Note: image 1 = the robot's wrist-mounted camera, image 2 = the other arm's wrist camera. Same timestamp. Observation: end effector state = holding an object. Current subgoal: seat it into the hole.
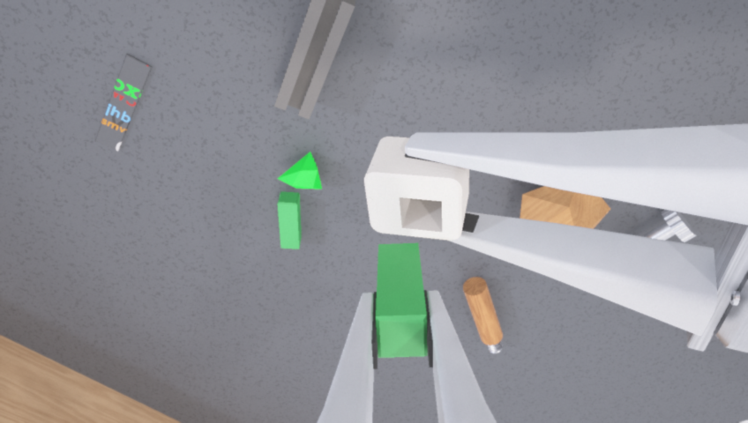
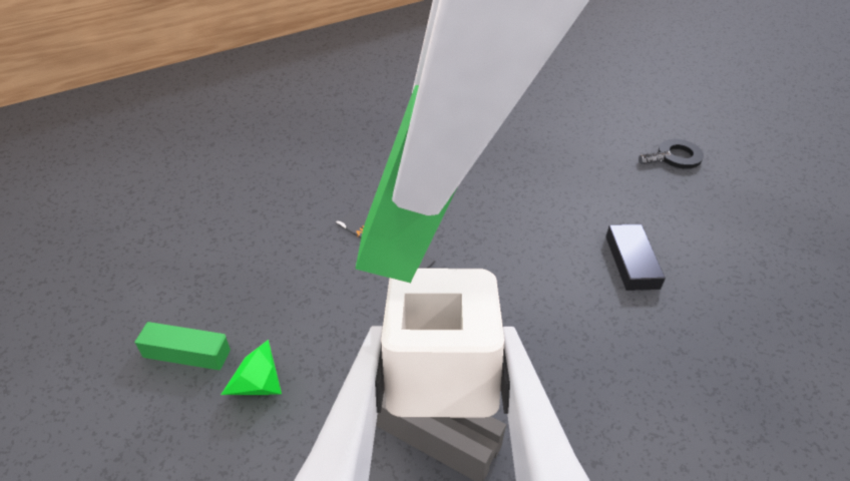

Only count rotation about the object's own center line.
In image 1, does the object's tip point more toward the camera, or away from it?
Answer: Away
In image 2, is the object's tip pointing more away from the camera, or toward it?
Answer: Away
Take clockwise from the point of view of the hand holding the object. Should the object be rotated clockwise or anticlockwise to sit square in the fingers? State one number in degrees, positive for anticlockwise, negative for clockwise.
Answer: 0
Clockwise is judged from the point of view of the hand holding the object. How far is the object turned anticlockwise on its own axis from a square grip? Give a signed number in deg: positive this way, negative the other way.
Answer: 0
